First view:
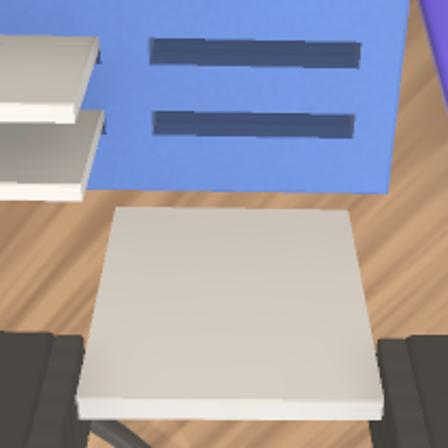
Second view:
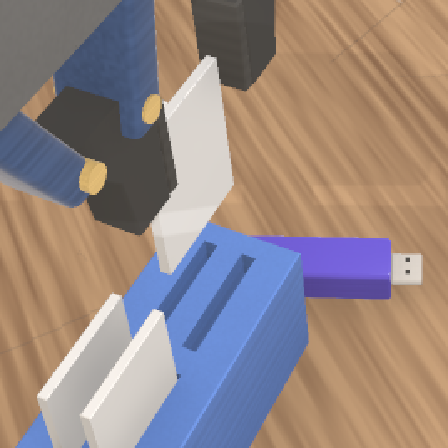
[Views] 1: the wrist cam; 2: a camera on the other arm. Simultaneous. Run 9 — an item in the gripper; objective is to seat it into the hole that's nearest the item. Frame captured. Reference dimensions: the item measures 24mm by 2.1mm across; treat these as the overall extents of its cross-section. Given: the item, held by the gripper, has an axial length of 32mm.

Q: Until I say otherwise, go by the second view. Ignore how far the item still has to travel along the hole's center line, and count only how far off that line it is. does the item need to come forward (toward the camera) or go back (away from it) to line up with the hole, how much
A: back, 1.9 mm

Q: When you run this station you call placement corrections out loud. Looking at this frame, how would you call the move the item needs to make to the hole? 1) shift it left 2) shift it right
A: 2
